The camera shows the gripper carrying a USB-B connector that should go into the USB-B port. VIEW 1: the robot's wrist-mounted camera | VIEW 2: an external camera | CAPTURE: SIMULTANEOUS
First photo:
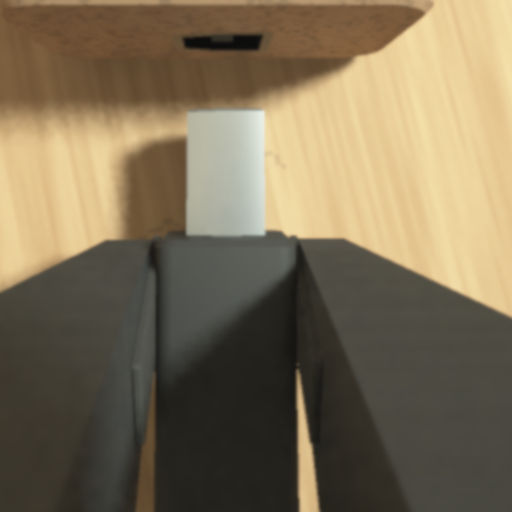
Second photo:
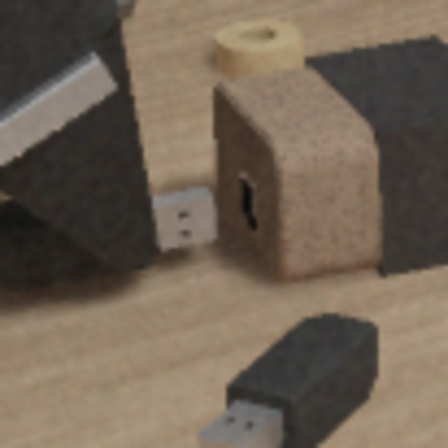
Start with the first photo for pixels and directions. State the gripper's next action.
It's lined up and straight, so guide it straight in.
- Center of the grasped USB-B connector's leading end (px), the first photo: [225, 112]
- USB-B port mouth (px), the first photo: [222, 42]
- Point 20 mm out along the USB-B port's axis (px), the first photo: [222, 244]
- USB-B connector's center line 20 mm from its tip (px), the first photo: [225, 319]
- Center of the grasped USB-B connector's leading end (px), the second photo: [209, 210]
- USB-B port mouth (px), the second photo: [248, 202]
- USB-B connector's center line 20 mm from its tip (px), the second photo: [98, 230]
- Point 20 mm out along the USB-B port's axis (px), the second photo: [137, 222]
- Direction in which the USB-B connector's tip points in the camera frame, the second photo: [0.95, -0.20, 0.24]
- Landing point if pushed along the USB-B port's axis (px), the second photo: [248, 203]
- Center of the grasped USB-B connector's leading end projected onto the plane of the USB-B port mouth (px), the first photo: [224, 42]
